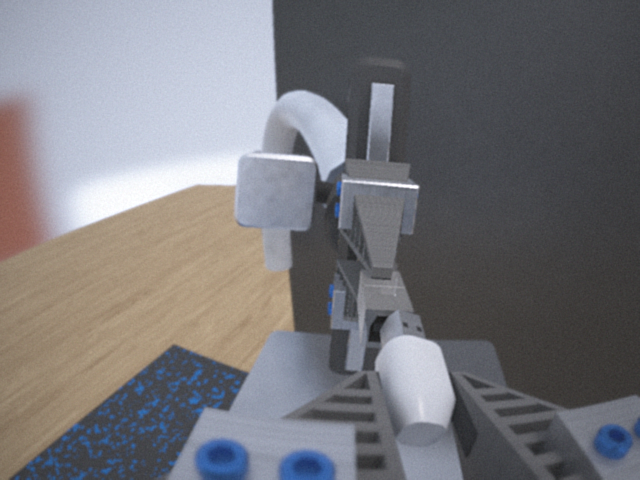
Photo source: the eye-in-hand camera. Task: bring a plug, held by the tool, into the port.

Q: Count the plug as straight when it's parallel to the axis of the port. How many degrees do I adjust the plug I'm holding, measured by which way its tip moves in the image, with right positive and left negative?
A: -2°
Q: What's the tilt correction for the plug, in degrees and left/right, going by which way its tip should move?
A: 2° left
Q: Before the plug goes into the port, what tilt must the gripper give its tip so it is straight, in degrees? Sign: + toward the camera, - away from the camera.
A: -6°
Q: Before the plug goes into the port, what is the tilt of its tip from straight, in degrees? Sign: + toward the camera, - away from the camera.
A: +6°
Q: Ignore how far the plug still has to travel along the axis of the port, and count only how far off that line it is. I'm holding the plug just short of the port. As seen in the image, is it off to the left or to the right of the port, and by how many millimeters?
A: To the right, 3.8 mm
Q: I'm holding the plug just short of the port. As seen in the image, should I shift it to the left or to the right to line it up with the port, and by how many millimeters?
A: To the left, 3.8 mm
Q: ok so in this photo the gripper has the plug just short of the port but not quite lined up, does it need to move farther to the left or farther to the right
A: farther to the left
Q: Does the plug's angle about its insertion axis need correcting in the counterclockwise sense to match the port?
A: Yes.
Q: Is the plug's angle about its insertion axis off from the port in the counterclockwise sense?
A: No.
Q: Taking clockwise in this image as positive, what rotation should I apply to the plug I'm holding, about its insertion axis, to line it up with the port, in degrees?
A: -17°
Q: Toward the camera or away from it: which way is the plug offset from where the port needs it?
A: Toward
